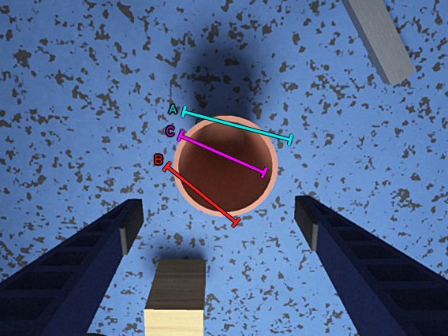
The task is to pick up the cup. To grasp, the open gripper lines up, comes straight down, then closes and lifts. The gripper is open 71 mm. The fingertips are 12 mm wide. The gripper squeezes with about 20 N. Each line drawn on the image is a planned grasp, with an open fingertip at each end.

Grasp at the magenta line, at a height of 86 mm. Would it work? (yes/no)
no
